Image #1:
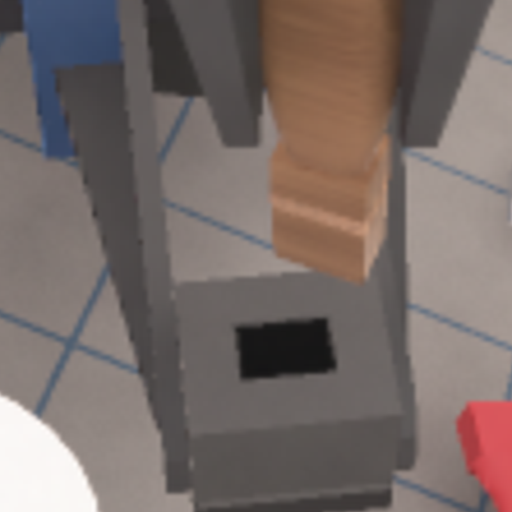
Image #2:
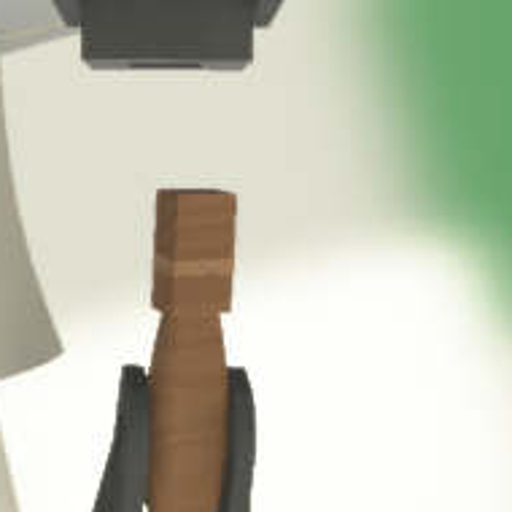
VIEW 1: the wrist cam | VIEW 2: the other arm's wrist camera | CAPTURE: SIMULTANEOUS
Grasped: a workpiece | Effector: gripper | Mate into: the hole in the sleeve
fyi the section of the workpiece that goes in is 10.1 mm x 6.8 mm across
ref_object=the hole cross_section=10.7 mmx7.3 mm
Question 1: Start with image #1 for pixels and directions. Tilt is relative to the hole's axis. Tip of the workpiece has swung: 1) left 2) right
2
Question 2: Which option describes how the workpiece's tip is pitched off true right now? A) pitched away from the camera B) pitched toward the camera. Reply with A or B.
A
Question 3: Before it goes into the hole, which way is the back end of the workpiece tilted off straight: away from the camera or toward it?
The back end is tilted 4° toward the camera.
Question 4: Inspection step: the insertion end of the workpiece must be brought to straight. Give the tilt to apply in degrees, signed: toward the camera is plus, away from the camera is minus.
4°
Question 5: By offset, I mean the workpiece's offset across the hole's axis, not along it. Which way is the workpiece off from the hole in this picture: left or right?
right
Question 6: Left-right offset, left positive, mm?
-5 mm
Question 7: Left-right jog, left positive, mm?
5 mm
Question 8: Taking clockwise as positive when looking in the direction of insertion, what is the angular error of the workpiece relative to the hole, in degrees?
29°
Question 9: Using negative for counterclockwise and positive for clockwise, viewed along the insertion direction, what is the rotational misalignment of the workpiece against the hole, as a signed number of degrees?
+29°
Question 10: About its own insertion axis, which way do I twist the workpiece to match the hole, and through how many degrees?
Counterclockwise, through 29 degrees.
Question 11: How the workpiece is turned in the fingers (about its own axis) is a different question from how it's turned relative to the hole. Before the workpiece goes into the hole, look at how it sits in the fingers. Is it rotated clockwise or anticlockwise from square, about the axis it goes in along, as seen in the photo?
It's rotated clockwise from square.
